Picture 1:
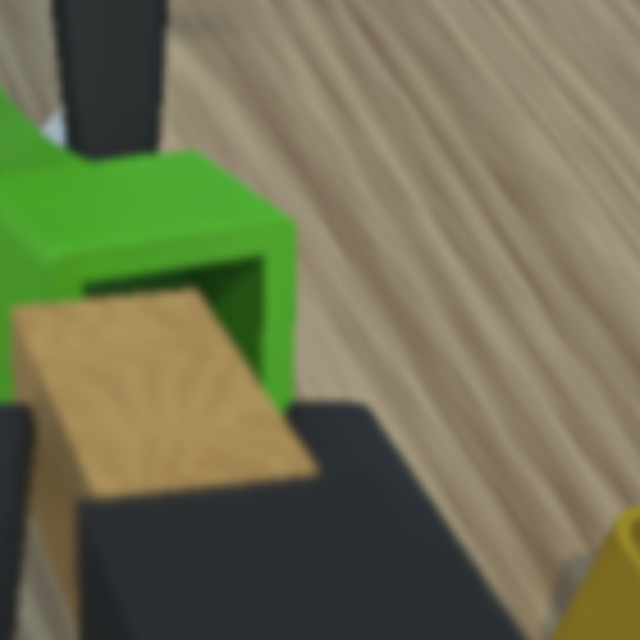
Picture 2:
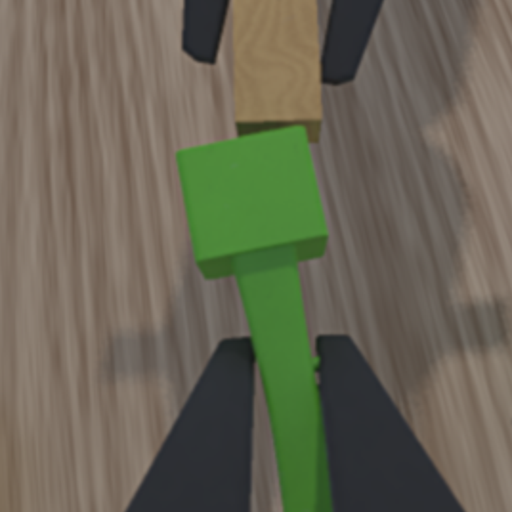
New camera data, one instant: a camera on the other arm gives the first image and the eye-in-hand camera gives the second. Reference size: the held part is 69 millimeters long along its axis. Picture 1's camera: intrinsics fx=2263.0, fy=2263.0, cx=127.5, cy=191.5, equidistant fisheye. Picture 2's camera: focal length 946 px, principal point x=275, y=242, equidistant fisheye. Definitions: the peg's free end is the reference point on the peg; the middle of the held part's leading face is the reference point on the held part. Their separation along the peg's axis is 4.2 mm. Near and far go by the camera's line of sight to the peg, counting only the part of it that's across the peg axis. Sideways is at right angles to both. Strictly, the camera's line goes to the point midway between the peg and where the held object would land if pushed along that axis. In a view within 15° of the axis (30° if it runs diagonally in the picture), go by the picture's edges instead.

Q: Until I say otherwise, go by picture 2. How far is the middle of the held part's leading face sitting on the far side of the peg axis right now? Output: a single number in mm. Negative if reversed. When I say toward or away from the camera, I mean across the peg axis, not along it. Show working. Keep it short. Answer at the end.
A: Picture 2: leading end at x=242, y=155, peg at x=278, y=132
Picture 1: leading end at x=174, y=359, peg at x=105, y=385
Let g be the gap along the axis, d the offset away from picture 2's camera, and s the offset to the right in picture 2
s ≈ -7.0 mm
In picture 2 it looks 4.0 mm out along the axis: 0.96 g + 0.29 d + 0.01 s = 4.0
In picture 1 it looks -0.7 mm out along the axis: 0.44 g - 0.83 d + 0.35 s = -0.7
Solving: g = 4.2 mm, d = 0.1 mm
Answer: 0.1
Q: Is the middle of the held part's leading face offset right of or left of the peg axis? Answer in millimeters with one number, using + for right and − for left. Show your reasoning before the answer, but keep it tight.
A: Leading end at x=242, y=155, peg at x=278, y=132
Gap along the axis ≈ 4.2 mm
Pushed straight on, it lands at x=241, y=134
Its miss has a component of 37.0 px left
Scale that way ≈ 5.31 px/mm
Offset = 37.0 / 5.31 = 7.0 mm
Answer: -7.0
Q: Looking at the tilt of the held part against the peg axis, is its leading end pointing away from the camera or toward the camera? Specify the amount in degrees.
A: 1° away
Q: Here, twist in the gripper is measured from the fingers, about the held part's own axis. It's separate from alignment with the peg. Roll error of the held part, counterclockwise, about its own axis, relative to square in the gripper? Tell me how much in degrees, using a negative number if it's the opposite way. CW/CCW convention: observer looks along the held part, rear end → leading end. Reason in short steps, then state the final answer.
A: Across its leading end, its midline runs from x=180, y=167 to x=303, y=143
Square in the fingers, that would run from x=180, y=167 to x=303, y=143
So it's rolled about 0°
Answer: 0
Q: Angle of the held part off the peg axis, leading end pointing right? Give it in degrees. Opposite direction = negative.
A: -10
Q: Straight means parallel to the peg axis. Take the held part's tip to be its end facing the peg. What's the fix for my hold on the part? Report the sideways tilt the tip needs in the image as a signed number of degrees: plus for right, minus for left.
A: 10°
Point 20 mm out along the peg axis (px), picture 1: x=62, y=301
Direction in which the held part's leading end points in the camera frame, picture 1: [0.37, 0.30, -0.88]
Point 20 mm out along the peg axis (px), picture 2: x=282, y=237
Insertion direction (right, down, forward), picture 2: [-0.03, -0.98, 0.18]
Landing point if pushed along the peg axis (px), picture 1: x=186, y=377
